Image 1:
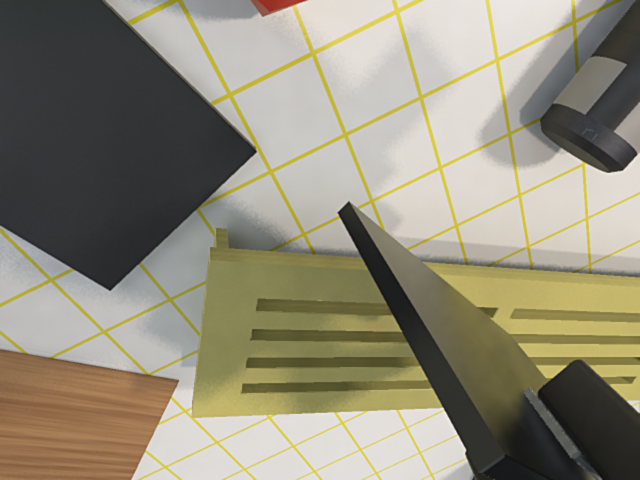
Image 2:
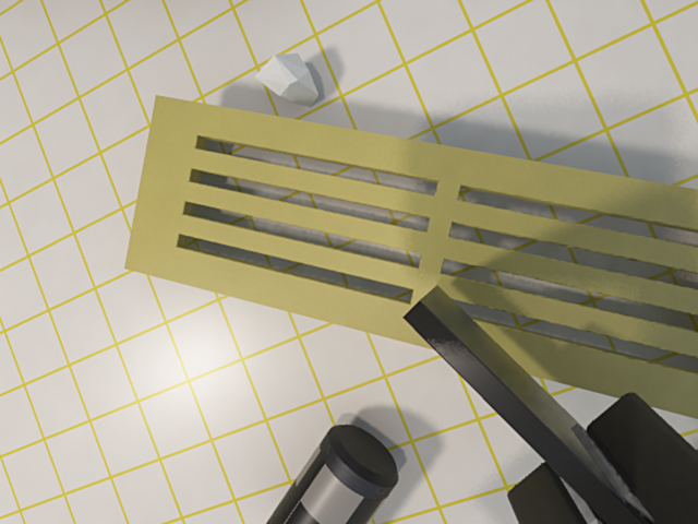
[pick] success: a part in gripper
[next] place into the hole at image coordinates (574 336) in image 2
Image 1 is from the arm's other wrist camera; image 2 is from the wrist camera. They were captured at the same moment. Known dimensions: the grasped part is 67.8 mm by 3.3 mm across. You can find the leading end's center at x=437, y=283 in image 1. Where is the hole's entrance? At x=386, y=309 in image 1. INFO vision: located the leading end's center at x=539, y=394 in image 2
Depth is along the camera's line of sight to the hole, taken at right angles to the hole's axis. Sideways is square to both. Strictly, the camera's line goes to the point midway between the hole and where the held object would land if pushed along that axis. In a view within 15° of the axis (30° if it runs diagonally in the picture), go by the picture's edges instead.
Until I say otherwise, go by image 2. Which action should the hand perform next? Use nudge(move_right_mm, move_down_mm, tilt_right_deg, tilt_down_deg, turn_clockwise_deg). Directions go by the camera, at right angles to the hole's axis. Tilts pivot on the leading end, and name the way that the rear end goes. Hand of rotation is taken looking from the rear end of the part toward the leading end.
nudge(9.0, -12.4, 1, 2, -32)
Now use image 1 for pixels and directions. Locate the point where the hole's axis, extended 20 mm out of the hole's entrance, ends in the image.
x=417, y=366
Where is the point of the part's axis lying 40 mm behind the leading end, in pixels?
x=547, y=432
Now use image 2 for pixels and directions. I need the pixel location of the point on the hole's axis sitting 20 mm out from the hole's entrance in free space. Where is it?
x=598, y=354
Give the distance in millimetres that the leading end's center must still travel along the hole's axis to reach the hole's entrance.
7 mm
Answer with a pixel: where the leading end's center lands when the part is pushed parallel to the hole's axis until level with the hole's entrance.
x=534, y=385
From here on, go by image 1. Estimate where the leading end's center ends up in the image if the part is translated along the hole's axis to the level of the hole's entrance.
x=424, y=266
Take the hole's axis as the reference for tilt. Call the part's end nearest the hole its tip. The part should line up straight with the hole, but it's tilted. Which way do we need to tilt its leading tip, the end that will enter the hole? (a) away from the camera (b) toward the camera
a
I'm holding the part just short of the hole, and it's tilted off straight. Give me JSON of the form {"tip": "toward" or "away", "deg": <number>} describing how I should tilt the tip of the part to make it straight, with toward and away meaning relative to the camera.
{"tip": "away", "deg": 2}
